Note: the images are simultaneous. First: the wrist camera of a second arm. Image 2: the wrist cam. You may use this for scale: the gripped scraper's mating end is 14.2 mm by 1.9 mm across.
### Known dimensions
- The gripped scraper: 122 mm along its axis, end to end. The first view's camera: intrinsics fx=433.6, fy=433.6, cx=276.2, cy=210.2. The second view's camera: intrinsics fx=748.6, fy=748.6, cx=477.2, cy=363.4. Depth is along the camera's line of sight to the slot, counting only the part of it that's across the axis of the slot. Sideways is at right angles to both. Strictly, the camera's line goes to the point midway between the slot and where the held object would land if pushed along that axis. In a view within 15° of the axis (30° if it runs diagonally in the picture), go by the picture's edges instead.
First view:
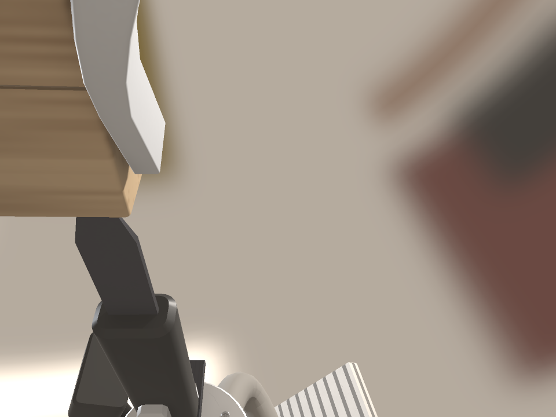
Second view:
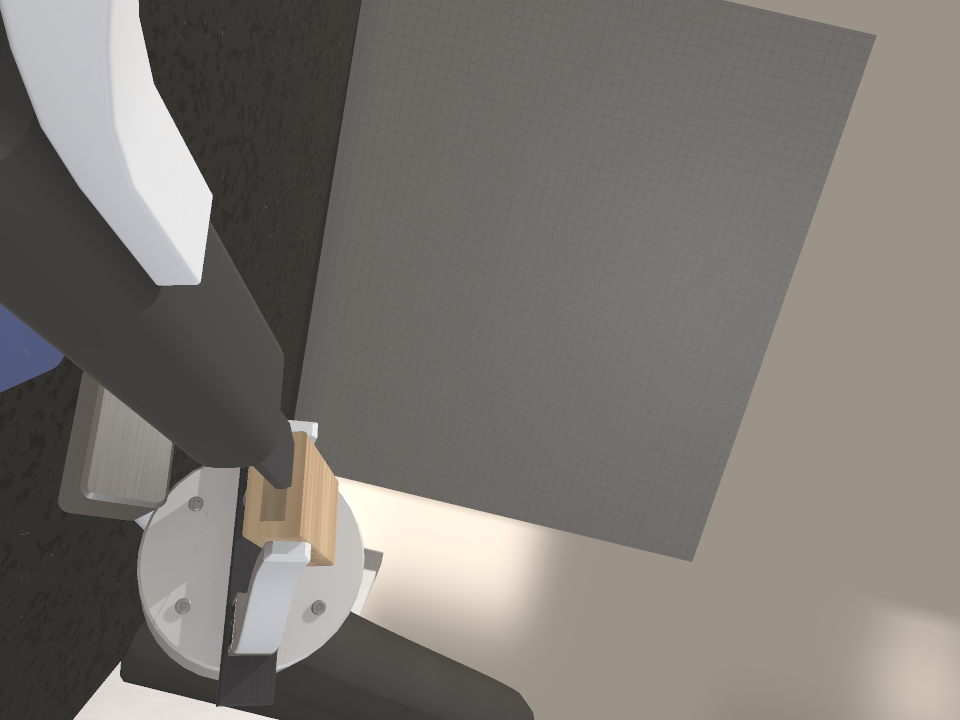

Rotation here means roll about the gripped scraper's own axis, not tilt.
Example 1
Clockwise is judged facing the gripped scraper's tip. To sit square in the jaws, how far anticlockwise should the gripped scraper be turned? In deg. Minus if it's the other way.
0
